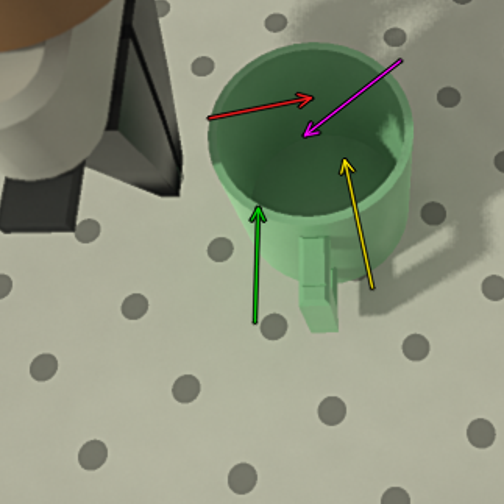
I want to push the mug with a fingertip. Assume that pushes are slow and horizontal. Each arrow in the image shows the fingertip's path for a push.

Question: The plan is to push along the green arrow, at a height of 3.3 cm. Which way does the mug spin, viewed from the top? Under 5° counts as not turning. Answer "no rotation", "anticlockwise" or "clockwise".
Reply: clockwise

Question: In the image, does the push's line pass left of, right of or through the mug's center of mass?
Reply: Left of it

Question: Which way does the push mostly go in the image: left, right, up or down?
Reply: up
